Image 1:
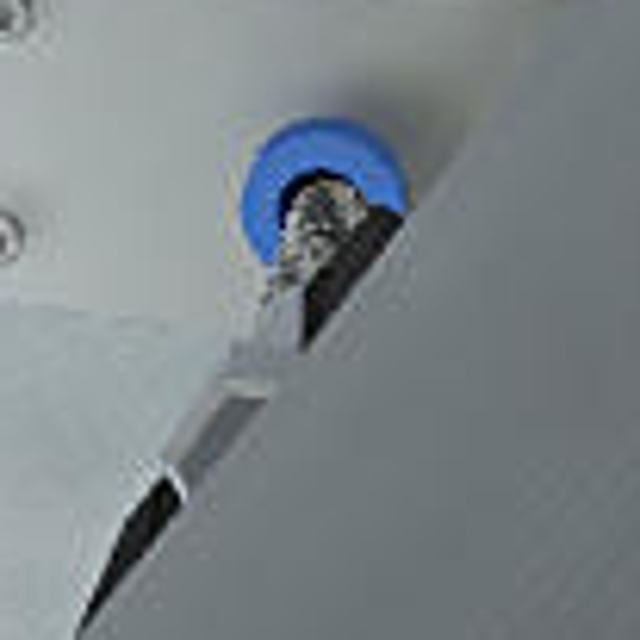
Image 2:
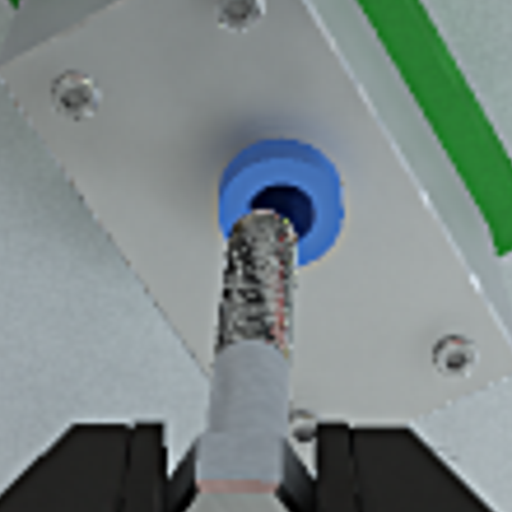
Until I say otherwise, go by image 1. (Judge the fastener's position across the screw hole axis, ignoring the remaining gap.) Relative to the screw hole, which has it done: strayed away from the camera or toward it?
toward
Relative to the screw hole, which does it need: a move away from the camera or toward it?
away
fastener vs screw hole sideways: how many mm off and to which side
1.0 mm, right
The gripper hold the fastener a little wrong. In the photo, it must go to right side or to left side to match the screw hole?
Left side
